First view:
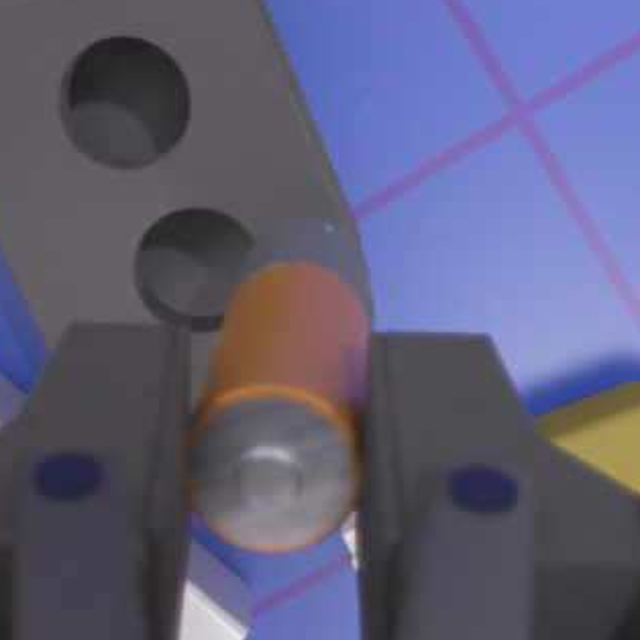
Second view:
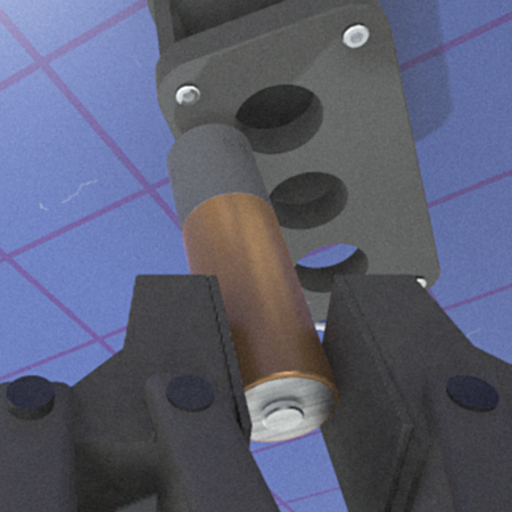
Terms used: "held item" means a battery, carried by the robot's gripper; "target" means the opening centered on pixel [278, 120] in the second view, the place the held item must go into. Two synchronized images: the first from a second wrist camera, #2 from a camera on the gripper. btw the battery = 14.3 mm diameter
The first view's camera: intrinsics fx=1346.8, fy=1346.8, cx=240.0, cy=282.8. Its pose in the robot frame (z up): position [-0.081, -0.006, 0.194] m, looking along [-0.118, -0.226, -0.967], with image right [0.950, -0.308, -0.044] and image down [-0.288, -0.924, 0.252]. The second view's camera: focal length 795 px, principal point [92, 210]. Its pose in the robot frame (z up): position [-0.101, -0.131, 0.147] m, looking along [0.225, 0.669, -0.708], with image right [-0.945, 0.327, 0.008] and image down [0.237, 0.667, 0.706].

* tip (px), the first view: [306, 276]
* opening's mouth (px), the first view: [197, 271]
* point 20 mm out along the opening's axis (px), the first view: [183, 318]
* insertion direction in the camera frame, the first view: [0.04, -0.25, 0.97]
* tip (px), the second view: [208, 157]
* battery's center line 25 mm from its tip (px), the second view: [238, 263]
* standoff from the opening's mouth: 7.6 mm
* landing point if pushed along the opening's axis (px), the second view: [203, 128]
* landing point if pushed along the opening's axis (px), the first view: [306, 260]
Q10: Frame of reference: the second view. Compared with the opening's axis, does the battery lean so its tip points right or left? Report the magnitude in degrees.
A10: left, 4°
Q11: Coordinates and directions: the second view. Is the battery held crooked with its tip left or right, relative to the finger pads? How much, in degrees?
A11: left, 4°
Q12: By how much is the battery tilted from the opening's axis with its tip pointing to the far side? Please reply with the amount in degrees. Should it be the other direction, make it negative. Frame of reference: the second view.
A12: 2
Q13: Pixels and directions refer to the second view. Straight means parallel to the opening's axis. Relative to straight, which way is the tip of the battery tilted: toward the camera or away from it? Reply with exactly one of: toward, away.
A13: away
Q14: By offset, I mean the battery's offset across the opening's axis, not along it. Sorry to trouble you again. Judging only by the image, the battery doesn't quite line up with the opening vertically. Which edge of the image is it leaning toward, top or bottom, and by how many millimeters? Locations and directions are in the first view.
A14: Top, 1.4 mm
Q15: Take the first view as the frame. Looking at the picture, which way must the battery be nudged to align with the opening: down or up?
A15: Down
